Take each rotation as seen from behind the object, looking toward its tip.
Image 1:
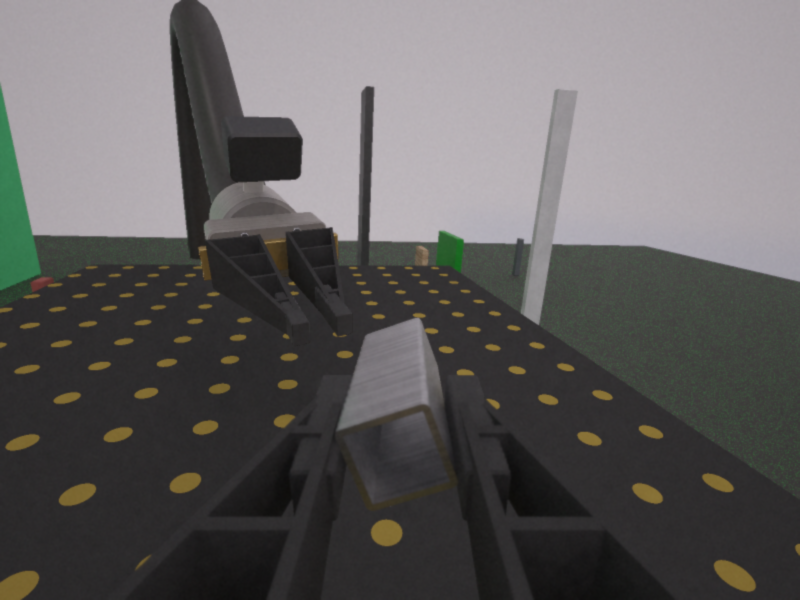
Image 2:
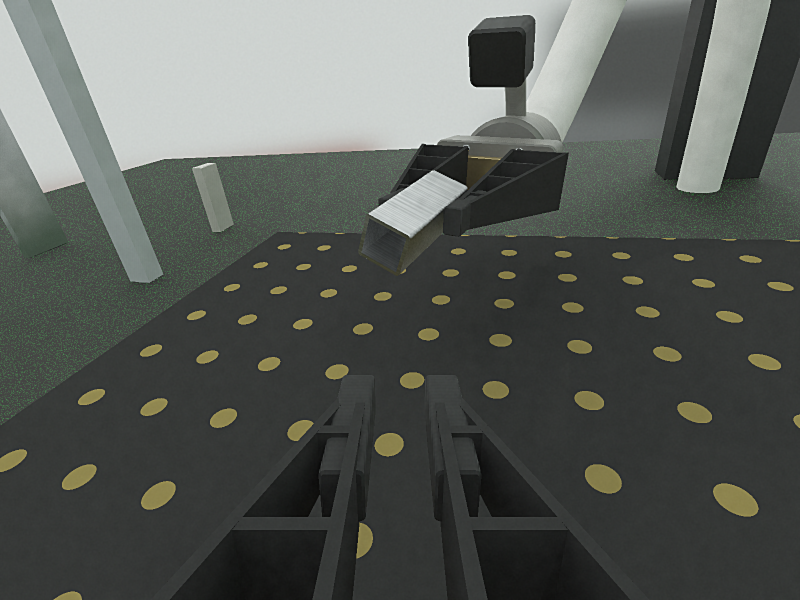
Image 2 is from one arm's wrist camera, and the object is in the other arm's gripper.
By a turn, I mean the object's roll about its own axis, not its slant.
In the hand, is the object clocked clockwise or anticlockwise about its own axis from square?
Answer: anticlockwise

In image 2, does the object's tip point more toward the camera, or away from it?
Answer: toward
